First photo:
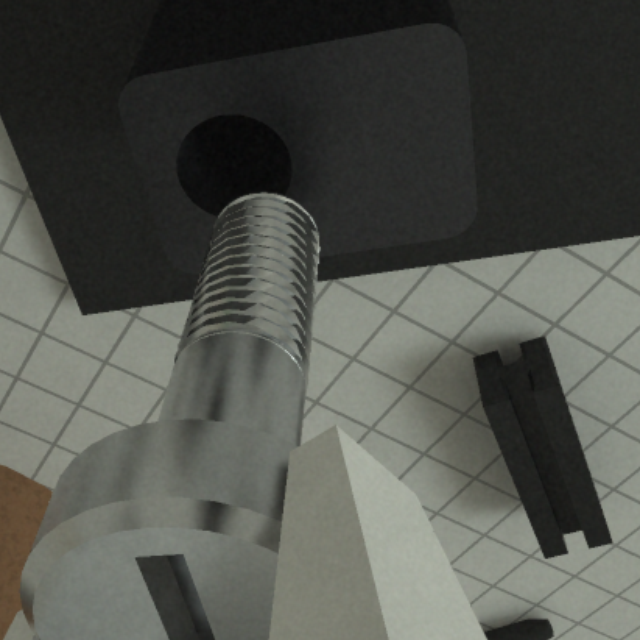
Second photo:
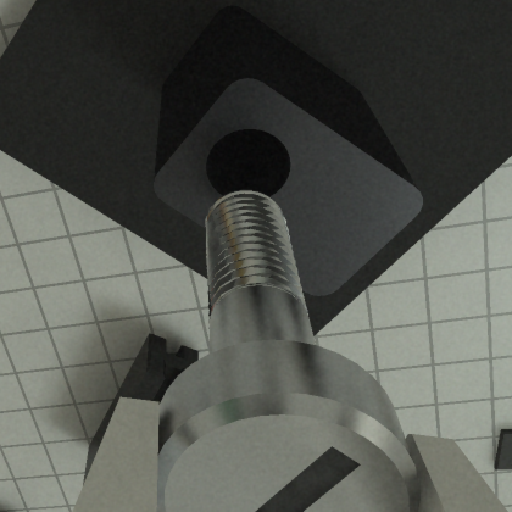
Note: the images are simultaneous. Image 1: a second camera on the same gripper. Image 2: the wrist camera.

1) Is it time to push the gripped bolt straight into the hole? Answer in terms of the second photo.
Not yet. Swing the gripped bolt's back end 3° away from the camera, pivoting on its tip. Move the gripped bolt 2.8 mm right and 9.6 mm towards the camera. Then push it straight in.
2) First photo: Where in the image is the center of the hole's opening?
[234, 169]
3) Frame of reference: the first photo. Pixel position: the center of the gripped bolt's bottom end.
[266, 238]
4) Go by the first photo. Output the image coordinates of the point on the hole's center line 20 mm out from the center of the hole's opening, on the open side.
[225, 225]
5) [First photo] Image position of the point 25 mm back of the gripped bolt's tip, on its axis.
[251, 317]
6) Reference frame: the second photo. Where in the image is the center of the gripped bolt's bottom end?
[245, 223]
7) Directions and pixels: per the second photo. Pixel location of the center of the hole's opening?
[248, 166]
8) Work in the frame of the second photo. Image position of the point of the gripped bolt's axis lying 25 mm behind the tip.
[252, 278]
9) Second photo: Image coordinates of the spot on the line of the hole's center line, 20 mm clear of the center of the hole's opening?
[254, 206]
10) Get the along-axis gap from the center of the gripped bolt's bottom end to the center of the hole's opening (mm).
11.6
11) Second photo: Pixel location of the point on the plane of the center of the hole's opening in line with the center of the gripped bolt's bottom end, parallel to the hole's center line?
[241, 199]
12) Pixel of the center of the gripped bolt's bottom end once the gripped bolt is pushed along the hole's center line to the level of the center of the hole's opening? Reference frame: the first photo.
[269, 206]
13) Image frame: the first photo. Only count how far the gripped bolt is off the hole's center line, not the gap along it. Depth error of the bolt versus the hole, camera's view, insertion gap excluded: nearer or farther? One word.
farther
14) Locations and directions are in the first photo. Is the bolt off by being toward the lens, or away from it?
Away from the lens, 6.8 mm.
